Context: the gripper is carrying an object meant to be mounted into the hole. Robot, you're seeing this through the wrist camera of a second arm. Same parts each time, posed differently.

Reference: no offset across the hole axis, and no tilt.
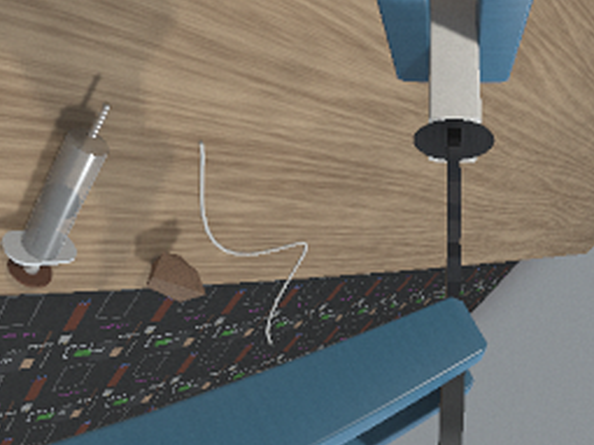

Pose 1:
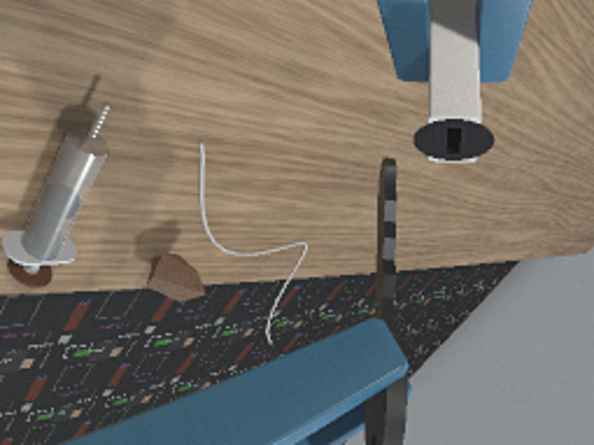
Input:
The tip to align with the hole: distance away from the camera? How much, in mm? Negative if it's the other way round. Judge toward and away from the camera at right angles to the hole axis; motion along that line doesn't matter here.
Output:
-6
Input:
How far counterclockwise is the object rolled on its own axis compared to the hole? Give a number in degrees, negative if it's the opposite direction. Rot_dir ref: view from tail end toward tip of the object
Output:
-13.7
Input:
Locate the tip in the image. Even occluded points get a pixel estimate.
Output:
[387, 161]
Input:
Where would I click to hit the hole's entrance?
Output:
[453, 140]

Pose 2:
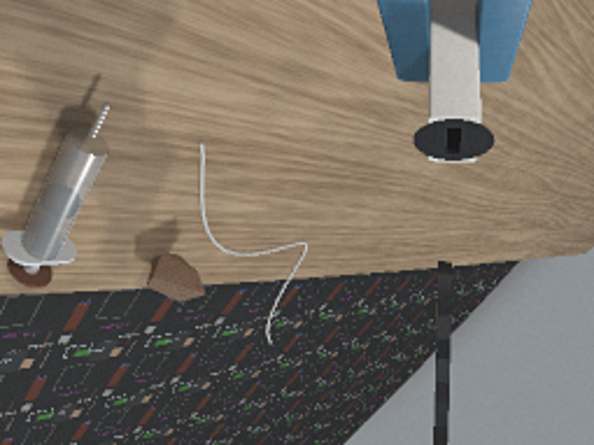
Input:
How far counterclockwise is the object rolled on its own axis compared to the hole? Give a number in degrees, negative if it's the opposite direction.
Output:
0.0
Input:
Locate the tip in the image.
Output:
[444, 264]
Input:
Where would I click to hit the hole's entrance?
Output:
[453, 140]

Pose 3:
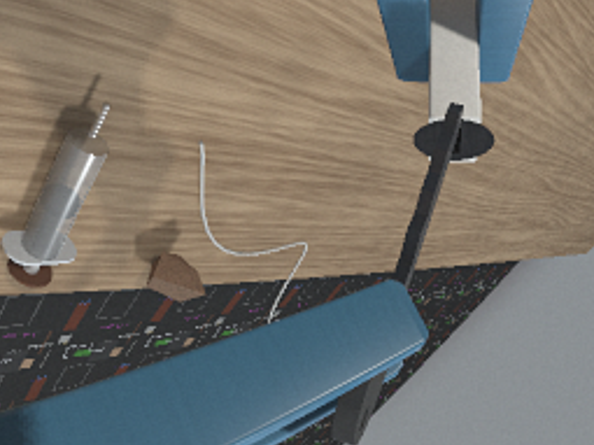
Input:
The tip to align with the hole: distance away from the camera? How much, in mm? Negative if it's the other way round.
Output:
13
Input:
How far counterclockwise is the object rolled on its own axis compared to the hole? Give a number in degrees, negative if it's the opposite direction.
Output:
-1.5
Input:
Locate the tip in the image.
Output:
[457, 107]
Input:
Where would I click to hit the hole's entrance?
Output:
[453, 140]

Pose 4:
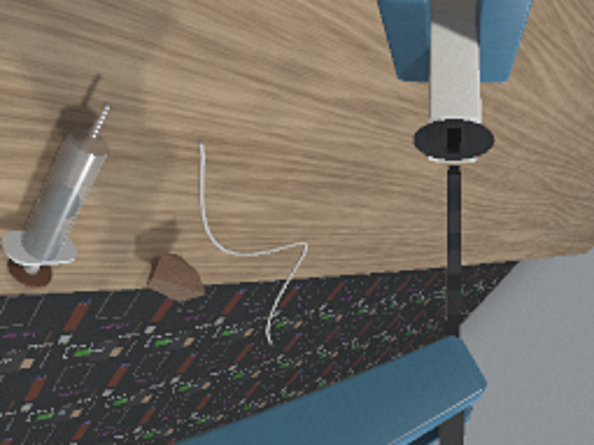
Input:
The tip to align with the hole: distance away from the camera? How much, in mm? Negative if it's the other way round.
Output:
0
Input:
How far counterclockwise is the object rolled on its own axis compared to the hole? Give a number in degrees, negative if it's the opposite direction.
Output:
0.0
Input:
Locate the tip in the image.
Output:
[453, 168]
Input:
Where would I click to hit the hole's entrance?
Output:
[453, 140]

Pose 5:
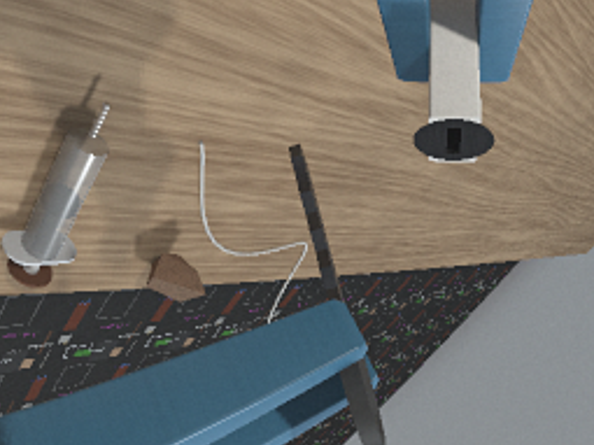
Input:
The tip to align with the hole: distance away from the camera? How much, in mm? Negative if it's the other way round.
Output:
-3
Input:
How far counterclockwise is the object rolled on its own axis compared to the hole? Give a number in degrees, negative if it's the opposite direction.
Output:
0.0
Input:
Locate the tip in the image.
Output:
[295, 147]
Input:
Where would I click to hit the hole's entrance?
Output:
[453, 140]

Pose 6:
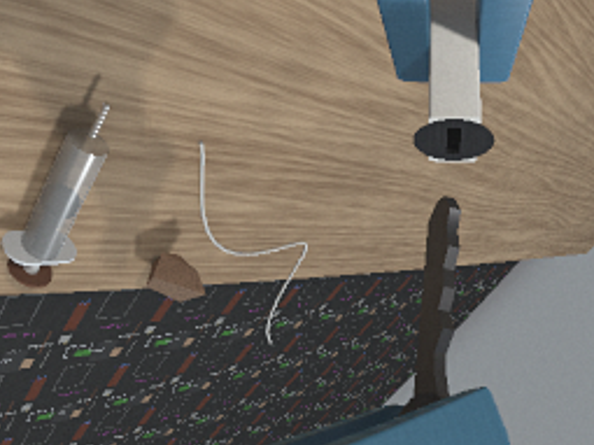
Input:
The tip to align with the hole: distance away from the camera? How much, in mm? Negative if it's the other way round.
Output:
0
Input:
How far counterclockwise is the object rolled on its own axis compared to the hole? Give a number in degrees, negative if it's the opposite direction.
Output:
-28.1
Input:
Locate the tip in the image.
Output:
[446, 200]
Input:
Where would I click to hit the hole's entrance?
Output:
[453, 140]

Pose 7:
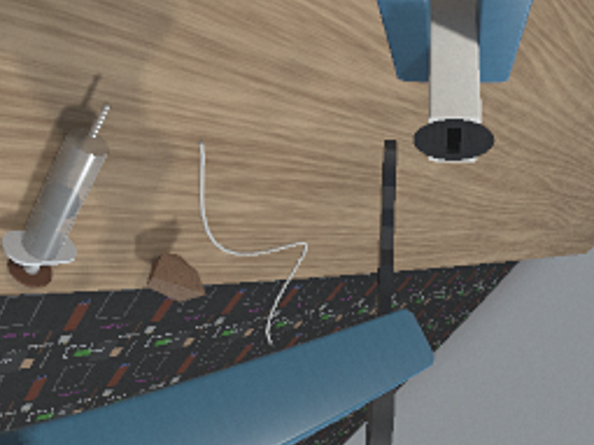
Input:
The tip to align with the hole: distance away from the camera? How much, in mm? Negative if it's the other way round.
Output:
1
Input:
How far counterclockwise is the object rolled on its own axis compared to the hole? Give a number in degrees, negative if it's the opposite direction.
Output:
-7.3
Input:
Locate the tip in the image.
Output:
[390, 143]
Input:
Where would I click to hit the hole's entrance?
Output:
[453, 140]
